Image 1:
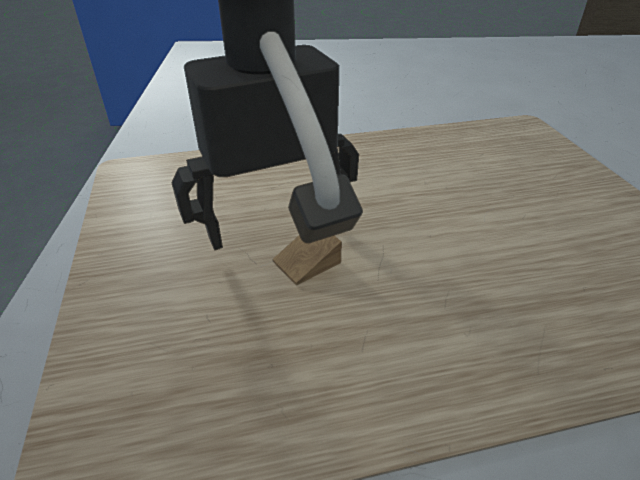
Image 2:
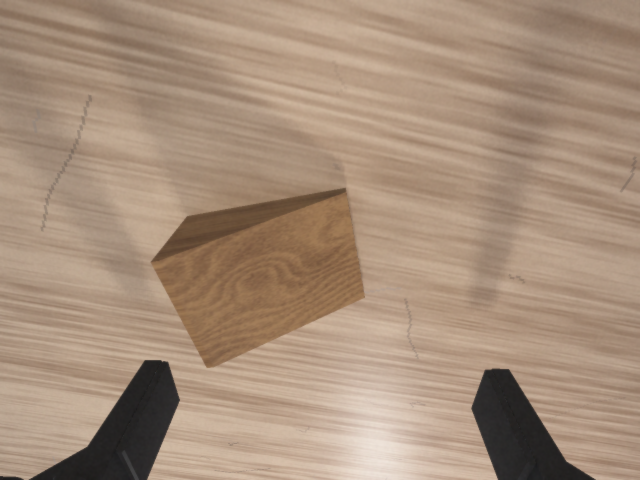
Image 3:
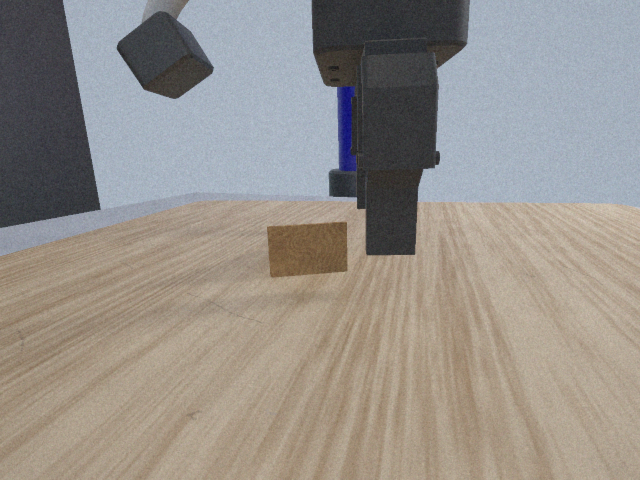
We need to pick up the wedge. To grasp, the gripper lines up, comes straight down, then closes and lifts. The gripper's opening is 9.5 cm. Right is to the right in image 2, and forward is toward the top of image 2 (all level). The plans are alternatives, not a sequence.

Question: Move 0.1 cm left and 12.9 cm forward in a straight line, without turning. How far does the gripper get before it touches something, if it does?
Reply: All the way

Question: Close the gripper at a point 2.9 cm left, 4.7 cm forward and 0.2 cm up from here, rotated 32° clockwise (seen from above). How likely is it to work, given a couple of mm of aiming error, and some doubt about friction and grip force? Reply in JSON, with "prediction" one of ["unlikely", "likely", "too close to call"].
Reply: {"prediction": "unlikely"}
